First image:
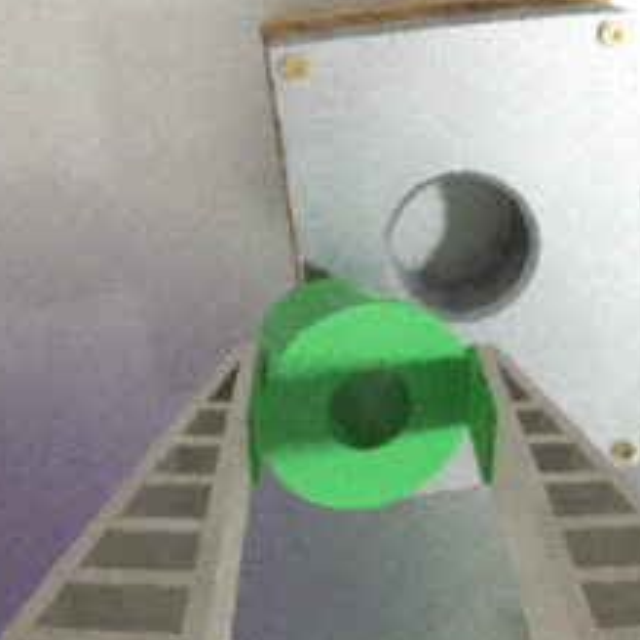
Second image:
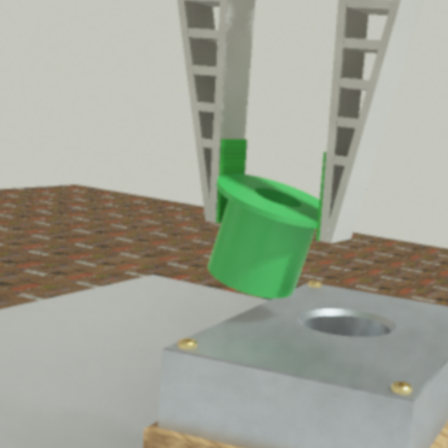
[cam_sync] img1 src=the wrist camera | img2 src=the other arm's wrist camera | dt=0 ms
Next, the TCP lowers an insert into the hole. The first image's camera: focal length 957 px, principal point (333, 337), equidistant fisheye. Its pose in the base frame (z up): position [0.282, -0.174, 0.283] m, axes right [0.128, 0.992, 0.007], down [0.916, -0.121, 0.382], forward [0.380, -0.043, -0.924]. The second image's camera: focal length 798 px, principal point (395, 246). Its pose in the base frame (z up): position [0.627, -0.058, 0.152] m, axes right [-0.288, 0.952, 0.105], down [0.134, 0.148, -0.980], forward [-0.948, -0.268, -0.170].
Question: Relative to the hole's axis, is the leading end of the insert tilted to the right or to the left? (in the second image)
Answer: Left
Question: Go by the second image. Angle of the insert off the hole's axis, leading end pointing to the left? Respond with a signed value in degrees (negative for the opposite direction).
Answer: +13
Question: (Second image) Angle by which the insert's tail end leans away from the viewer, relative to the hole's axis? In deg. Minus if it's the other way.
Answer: -8
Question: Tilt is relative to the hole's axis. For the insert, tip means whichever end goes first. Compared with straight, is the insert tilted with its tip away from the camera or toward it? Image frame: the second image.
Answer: It's tilted with its tip away from the camera.
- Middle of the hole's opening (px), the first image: (462, 249)
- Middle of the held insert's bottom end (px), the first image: (325, 347)
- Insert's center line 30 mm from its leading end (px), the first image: (366, 405)
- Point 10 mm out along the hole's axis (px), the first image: (468, 262)
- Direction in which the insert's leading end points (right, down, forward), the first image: [-0.27, -0.37, 0.89]
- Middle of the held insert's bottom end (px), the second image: (251, 277)
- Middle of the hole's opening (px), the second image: (347, 322)
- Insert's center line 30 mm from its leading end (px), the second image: (276, 203)
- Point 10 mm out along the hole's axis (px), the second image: (349, 296)
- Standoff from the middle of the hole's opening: 14.3 mm
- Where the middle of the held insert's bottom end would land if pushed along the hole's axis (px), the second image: (248, 315)
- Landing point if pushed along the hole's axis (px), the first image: (325, 324)
